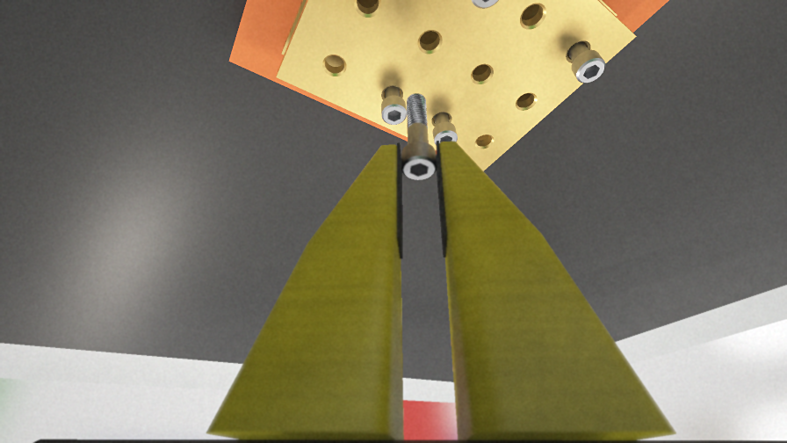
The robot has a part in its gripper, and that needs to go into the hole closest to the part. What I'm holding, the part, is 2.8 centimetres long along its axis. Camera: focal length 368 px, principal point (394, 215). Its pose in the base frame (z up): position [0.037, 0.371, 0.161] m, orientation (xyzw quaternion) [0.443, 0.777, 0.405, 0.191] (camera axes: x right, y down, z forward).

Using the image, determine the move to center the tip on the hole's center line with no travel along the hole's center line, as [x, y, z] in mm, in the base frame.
[-7.1, 4.0, 0.0]

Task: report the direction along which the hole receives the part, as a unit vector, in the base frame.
[0.00, 0.00, -1.00]

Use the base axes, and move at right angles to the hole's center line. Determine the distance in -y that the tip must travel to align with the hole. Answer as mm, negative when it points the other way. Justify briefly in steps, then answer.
Move right ≈ 7.9 mm, along [-0.72, 0.70, 0.00]
Move away from the camera ≈ -2.1 mm, along [0.70, 0.72, 0.00]
y: 7.9 × 0.7 + -2.1 × 0.72 = 4.0 mm
Final answer: -4.0

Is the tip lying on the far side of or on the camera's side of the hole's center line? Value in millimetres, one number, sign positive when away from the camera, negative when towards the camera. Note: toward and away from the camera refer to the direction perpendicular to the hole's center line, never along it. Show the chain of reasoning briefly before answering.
Tip at (416, 100), hole at (430, 42)
Gap along the axis ≈ 26.7 mm
Pushed straight in, it lands at (408, 53)
Its miss has a component of 5.8 px away from the camera
Scale that way ≈ 2.75 px/mm
Offset = 5.8 / 2.75 = 2.1 mm
Final answer: 2.1

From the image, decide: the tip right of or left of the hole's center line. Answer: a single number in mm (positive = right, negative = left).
-7.9

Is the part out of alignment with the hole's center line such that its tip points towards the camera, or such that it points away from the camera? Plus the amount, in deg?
Towards, 1 degree

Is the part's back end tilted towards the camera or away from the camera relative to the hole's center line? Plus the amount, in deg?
Away, 1 degree

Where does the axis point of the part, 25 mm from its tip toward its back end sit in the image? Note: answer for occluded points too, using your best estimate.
(418, 161)

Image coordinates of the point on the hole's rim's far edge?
(431, 51)

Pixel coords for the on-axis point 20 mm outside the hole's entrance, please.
(437, 75)

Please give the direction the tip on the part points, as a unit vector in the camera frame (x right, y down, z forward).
[0.01, -0.82, 0.57]

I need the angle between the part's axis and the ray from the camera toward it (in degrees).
38 degrees

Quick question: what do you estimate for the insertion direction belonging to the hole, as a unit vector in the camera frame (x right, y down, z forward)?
[-0.06, -0.80, 0.60]
